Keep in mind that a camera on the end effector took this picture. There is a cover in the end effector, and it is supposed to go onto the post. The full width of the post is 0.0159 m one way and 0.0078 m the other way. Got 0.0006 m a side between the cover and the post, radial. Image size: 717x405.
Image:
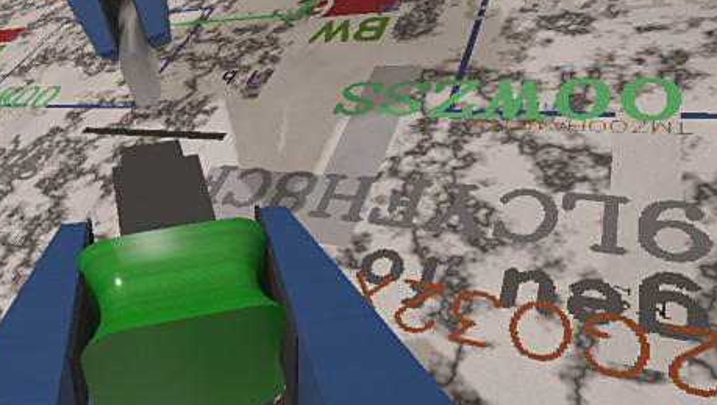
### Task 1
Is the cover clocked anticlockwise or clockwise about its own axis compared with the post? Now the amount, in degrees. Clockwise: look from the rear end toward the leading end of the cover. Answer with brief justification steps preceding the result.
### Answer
Across its leading end, its midline runs from x=124, y=181 to x=181, y=172
Matched to the post, that would run from x=126, y=186 to x=180, y=167
So it's rolled about 15° clockwise
=> 15° clockwise

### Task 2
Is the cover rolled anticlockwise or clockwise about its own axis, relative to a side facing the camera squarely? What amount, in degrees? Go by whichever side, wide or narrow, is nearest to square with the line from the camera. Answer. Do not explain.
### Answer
4° clockwise

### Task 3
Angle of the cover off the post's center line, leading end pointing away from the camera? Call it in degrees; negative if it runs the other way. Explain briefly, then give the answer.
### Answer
If it were straight, the cover would be seen about 38° from end-on
It's seen about 48° from end-on
Its rear end leans 48 - 38 = 10° further from the camera, so its leading end points nearer to the camera
=> -10

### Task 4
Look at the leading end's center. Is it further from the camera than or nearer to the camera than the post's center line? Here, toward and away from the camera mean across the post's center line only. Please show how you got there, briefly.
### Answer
Leading end at x=153, y=176, post at x=141, y=79
Gap along the axis ≈ 35.5 mm
Pushed straight on, it lands at x=145, y=91
Its miss has a component of 11.8 px further from the camera
Scale that way ≈ 3.37 px/mm
Offset = 11.8 / 3.37 = 3.5 mm
=> further

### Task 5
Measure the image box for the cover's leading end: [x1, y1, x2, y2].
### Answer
[119, 137, 183, 212]

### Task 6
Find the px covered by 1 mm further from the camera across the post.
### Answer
3.4

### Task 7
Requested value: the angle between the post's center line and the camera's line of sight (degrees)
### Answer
29

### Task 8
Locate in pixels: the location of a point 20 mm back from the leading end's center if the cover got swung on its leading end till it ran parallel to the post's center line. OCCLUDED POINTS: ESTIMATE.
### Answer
x=159, y=244

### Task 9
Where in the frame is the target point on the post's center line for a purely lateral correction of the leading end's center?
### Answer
x=147, y=163
